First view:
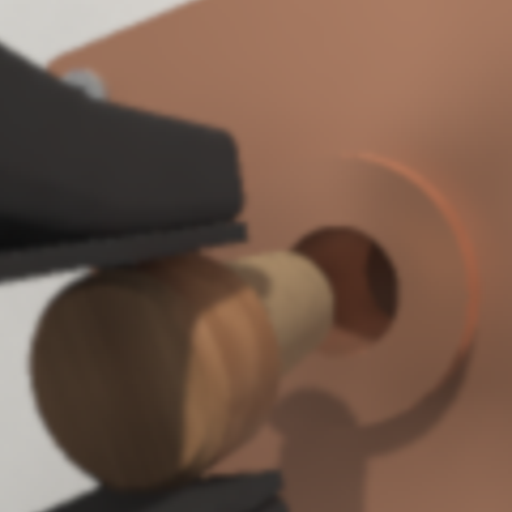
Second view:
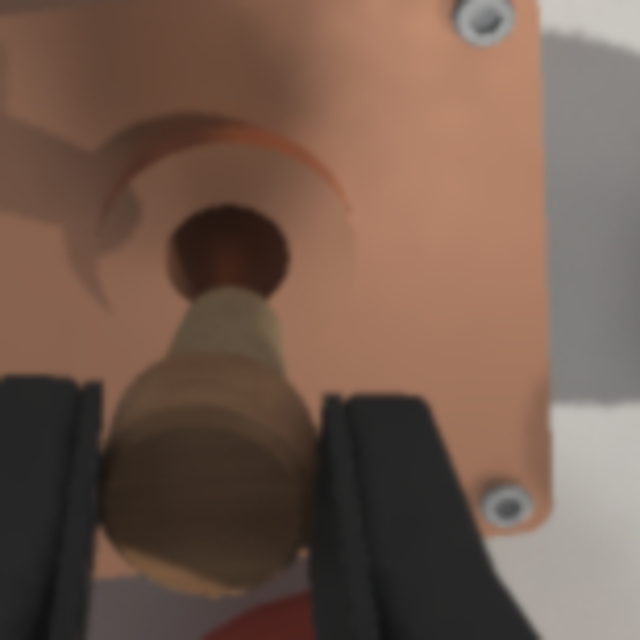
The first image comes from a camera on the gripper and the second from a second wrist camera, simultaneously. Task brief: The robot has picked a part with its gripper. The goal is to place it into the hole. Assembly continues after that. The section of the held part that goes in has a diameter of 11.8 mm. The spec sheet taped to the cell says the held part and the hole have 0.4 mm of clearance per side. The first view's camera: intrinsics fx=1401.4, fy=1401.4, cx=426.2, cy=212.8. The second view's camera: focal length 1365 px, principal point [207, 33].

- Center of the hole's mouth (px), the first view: [337, 291]
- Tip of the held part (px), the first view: [285, 304]
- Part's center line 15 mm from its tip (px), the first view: [197, 348]
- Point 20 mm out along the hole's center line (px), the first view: [248, 313]
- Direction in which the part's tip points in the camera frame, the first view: [0.36, -0.17, 0.92]
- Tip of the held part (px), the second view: [231, 333]
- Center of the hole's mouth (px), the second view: [227, 259]
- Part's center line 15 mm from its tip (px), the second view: [216, 426]
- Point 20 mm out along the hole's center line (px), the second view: [234, 382]
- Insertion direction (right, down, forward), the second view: [-0.02, -0.38, 0.92]
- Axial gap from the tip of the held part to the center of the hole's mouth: 12.5 mm
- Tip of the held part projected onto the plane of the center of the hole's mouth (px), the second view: [227, 259]
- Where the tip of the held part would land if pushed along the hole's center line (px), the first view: [337, 291]
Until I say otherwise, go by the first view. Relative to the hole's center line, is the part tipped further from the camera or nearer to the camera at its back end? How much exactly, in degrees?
Further, 5°
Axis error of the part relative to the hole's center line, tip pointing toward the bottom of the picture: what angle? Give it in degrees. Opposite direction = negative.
-6
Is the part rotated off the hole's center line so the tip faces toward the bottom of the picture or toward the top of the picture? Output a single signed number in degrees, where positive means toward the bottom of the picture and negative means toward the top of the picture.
-6
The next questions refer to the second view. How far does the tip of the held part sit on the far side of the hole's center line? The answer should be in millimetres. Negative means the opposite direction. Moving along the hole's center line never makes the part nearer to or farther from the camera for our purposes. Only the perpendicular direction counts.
0.0
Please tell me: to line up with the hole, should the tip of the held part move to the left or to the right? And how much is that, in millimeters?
0.0 mm
